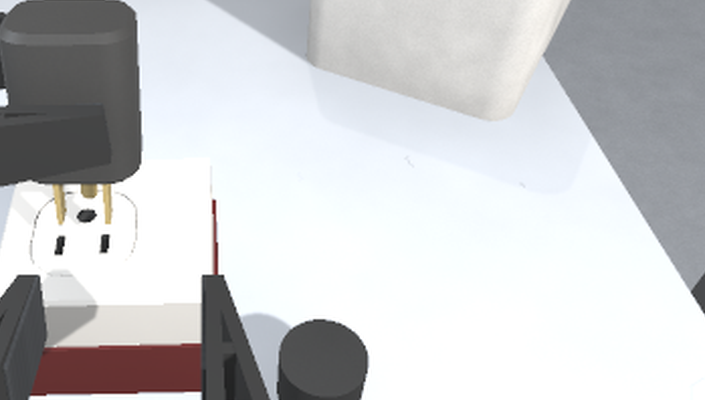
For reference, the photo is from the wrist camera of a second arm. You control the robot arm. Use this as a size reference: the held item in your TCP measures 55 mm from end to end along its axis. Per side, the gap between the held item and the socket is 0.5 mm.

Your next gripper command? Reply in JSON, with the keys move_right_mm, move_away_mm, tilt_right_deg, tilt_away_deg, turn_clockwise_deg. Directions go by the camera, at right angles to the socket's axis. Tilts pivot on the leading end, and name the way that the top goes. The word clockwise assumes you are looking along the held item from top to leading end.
{"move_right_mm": -2.4, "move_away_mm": 0.4, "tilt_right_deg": -6, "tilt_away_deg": -10, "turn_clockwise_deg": 2}

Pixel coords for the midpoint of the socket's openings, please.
(84, 230)

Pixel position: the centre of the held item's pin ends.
(87, 207)

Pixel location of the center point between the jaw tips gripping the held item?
(111, 89)

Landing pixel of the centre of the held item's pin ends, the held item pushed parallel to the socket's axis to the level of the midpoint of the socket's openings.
(93, 229)

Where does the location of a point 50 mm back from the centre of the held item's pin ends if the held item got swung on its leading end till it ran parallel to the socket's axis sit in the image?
(52, 57)

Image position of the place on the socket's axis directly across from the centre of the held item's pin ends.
(78, 208)

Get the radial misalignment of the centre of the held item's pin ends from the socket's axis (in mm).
2.4 mm
